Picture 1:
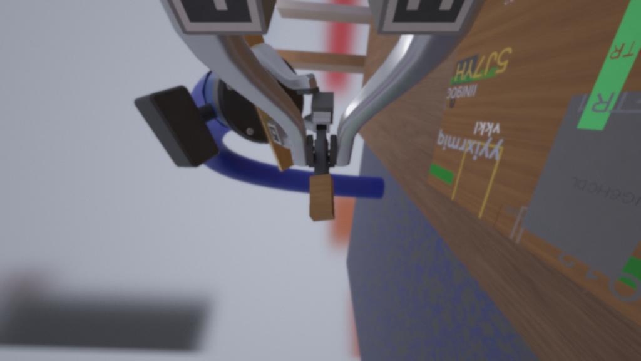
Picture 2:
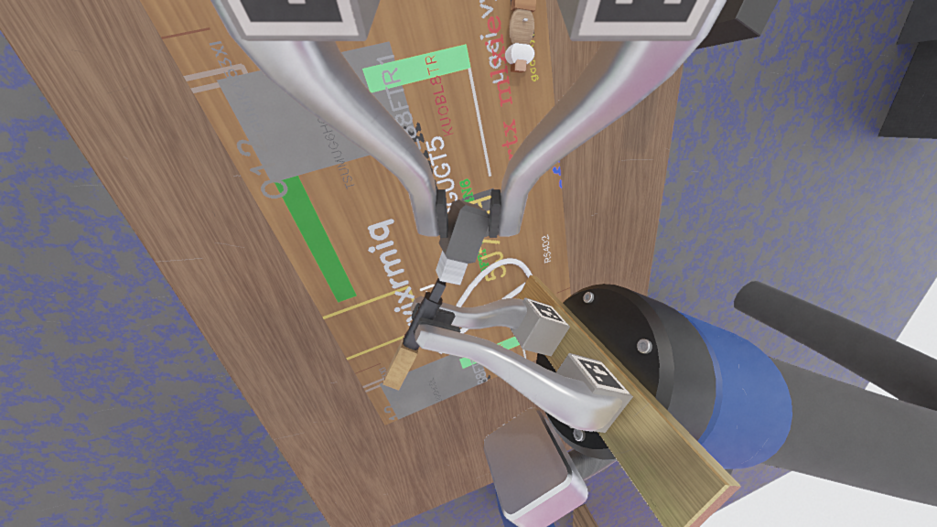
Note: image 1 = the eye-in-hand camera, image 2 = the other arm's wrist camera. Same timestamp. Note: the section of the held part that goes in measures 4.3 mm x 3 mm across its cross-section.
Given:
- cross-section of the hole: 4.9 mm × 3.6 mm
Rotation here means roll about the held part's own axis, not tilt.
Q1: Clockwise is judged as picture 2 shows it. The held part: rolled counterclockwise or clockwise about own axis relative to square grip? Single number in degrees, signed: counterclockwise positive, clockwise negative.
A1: -13
